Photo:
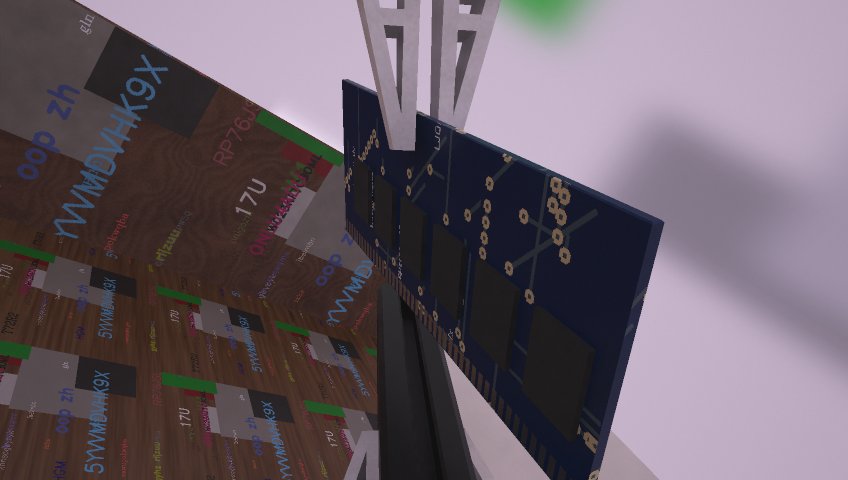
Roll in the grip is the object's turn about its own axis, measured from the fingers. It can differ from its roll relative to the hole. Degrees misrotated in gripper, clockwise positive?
-17°
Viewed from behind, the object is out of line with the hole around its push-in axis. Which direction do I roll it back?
Clockwise
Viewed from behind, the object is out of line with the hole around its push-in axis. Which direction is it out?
Counterclockwise
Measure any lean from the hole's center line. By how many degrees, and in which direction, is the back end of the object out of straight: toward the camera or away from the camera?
7°, toward the camera
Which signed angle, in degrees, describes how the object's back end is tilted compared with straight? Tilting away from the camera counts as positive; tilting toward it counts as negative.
-7°
